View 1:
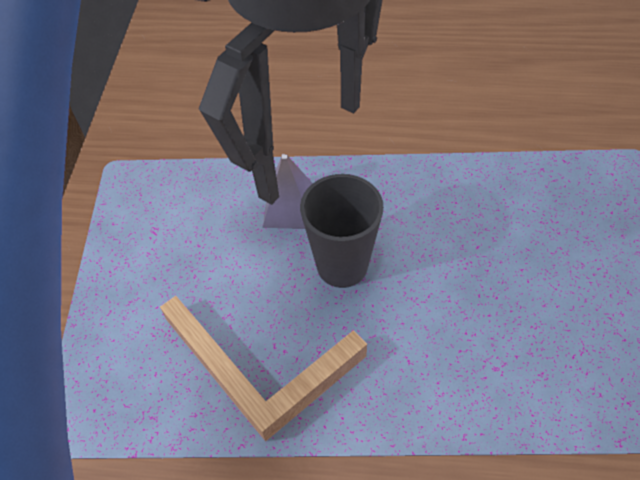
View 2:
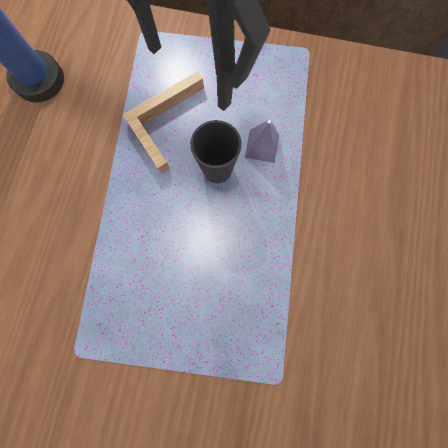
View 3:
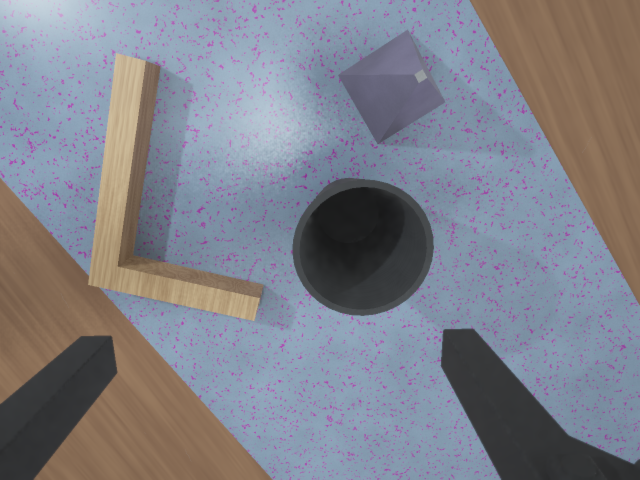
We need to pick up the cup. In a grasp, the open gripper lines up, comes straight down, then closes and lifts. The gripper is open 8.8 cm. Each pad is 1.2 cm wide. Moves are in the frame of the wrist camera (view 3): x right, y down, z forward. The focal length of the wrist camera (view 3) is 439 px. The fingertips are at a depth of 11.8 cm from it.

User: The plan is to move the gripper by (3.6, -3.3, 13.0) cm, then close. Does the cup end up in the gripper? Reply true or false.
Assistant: true

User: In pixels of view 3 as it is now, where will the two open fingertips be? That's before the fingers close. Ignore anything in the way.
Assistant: (285, 236) and (441, 233)

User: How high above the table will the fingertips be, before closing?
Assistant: 6.3 cm
